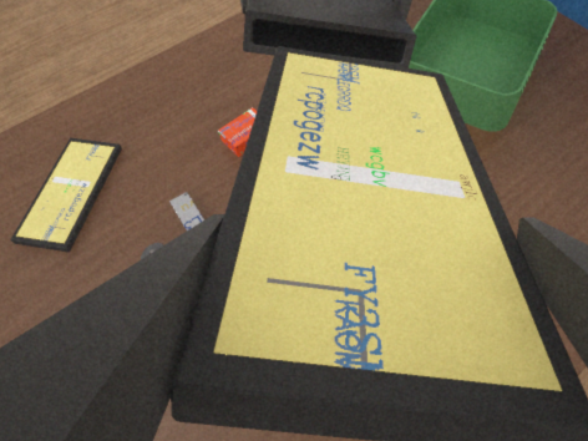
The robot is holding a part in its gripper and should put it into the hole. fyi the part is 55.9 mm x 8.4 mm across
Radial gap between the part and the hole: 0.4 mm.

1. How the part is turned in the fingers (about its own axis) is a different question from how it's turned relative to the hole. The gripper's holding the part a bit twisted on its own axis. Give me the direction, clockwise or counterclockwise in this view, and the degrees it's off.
Clockwise, 9.3°

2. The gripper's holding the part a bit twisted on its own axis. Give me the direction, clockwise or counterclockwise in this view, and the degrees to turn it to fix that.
Counterclockwise, 9.3°

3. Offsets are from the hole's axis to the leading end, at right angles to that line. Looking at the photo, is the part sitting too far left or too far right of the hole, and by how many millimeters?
Too far right, 6.6 mm

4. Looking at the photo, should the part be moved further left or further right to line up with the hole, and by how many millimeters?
Further left, 6.6 mm

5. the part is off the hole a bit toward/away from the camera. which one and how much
away, 3.8 mm

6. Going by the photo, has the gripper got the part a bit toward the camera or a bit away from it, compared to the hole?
A bit away from the camera, 3.8 mm.

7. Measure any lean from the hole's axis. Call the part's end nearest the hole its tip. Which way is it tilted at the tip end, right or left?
right

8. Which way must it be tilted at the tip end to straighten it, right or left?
left

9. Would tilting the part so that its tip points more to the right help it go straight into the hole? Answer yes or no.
no

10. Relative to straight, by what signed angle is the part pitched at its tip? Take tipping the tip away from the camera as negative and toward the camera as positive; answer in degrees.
-3.0°

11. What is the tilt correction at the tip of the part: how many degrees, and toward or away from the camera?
3.0° toward the camera

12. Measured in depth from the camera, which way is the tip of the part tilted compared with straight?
Away from the camera
